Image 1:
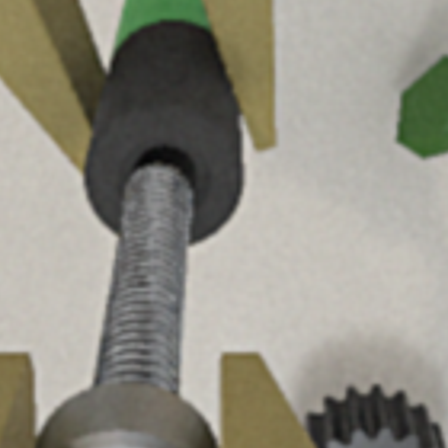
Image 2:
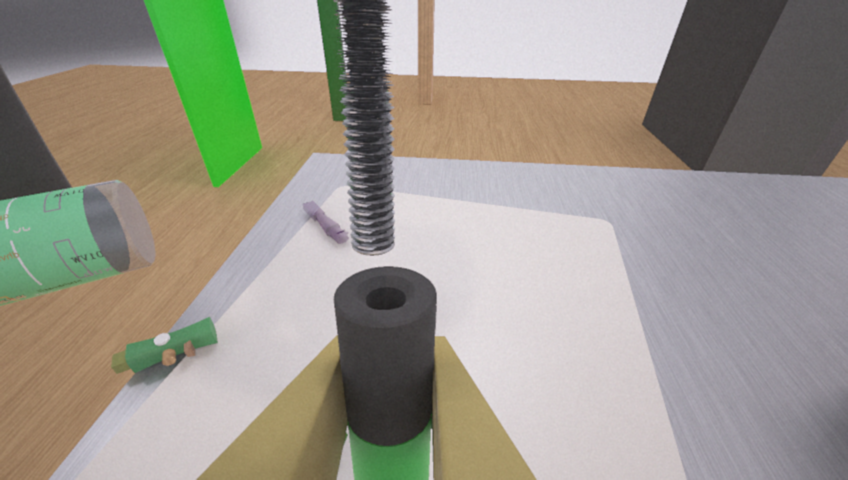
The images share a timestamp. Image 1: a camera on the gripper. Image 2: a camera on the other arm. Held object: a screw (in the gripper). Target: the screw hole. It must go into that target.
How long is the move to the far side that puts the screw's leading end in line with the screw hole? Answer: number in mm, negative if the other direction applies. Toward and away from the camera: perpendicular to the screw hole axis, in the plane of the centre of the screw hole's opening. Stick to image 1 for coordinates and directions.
4
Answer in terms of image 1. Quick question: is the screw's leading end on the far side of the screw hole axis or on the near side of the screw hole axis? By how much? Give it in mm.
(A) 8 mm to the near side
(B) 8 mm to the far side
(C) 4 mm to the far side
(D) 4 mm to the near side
D
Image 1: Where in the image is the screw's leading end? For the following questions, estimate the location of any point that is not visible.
(158,193)
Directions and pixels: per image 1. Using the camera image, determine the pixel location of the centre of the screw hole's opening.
(163,180)
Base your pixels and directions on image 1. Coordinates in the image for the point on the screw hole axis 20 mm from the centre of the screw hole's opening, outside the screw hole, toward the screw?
(153,289)
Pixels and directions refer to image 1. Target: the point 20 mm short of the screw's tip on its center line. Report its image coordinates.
(144,318)
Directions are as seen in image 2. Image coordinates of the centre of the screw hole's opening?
(385,291)
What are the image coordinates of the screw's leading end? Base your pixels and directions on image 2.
(373,245)
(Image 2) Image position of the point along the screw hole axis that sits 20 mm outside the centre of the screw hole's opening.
(381,165)
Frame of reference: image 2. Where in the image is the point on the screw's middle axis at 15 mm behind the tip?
(368,132)
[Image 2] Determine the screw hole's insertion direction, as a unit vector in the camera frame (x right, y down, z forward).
[-0.02, 0.89, 0.46]
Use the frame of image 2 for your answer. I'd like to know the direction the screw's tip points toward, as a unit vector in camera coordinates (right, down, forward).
[-0.03, 0.89, 0.46]
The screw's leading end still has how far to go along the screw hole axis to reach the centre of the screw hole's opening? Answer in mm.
10 mm
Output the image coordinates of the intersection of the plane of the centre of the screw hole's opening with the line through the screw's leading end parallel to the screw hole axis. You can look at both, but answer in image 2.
(376,305)
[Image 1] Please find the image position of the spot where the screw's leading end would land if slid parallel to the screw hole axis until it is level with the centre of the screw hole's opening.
(163,147)
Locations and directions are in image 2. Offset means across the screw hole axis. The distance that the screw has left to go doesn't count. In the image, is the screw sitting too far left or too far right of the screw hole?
Left
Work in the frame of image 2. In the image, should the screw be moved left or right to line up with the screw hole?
Right
